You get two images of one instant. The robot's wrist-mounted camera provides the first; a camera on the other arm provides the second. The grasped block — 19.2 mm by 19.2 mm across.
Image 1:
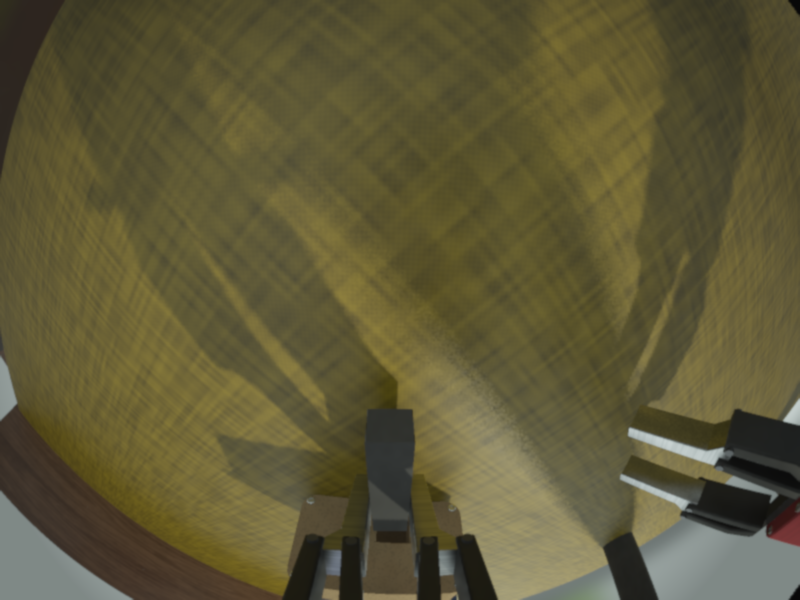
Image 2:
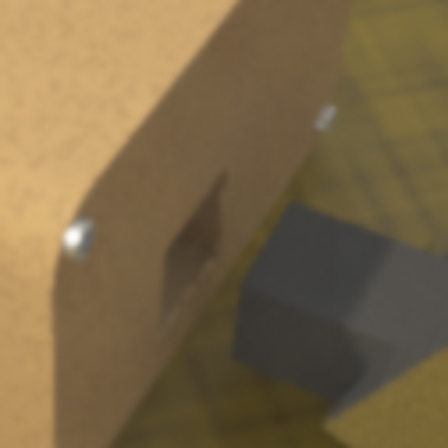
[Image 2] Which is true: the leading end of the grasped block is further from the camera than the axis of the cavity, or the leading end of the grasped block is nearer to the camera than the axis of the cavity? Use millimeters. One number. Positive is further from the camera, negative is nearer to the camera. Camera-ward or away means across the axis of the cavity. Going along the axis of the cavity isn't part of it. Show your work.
Image 2: tip at (259, 280), cavity at (193, 253)
Image 1: tip at (390, 517), cavity at (393, 528)
Let g be the gap along the axis, d the offset away from image 2's camera, and s the offset downward in image 2
s ≈ -0.2 mm
In image 2 it looks 11.4 mm out along the axis: 0.97 g + 0.26 d = 11.4
In image 1 it looks -2.7 mm across the axis (right is positive): -0.7 d + 0.71 s = -2.7
Solving: g = 10.8 mm, d = 3.7 mm
Answer: 3.7
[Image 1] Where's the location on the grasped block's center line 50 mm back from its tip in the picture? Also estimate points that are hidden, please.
(390, 474)
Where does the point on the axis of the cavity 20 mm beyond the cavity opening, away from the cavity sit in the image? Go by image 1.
(394, 515)
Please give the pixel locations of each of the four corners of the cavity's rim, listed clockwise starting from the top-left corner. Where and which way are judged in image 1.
(377, 514), (409, 515), (409, 542), (375, 541)
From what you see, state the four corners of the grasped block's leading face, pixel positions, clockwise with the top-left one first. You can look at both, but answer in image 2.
(288, 203), (276, 277), (231, 356), (240, 284)
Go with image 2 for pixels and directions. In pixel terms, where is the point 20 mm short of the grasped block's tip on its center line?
(377, 327)
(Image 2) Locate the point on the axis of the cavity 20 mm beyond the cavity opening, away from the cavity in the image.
(307, 302)
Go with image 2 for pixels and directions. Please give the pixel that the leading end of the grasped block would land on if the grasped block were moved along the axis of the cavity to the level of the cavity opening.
(199, 254)
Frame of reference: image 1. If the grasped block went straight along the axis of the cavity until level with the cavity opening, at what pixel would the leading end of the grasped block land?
(389, 524)
